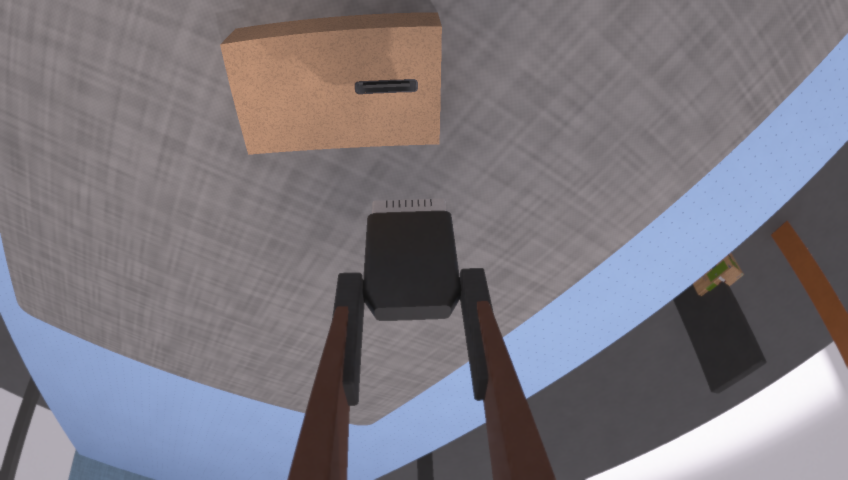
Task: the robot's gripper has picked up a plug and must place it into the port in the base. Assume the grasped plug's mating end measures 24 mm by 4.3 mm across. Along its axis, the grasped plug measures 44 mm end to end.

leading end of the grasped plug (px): x=408, y=204
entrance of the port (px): x=386, y=86
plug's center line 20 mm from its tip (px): x=410, y=247
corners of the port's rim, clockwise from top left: x=355, y=82, x=416, y=80, x=416, y=90, x=356, y=93
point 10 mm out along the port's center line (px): x=385, y=97
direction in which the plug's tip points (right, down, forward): [-0.05, -0.71, 0.70]
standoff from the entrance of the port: 53.4 mm
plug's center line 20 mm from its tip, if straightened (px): x=410, y=247
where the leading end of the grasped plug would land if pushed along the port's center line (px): x=406, y=122
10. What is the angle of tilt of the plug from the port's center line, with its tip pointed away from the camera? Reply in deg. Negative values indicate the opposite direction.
0
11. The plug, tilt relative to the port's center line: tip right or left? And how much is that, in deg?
0°
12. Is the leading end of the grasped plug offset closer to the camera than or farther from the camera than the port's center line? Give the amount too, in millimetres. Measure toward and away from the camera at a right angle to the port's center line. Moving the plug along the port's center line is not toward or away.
17.3 mm farther
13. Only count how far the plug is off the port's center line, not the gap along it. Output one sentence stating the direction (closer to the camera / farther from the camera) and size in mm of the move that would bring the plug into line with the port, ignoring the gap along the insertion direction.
Move it 17.3 mm closer to the camera.
